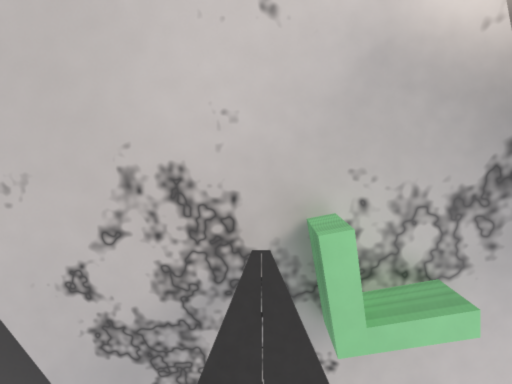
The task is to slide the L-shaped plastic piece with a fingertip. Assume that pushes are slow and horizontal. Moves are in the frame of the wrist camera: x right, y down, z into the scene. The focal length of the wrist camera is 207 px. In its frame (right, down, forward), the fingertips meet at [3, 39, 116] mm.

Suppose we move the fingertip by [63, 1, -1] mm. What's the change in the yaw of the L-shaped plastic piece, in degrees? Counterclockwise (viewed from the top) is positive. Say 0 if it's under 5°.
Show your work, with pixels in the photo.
The push goes from [261, 260] to [373, 263].
In the photo, it goes mostly right.
The center of mass is at [367, 296].
The push's line passes above the center of mass.
Pushing right, above the center of mass, turns it clockwise.
Answer: -26

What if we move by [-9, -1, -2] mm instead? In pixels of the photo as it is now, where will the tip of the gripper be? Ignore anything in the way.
[245, 259]
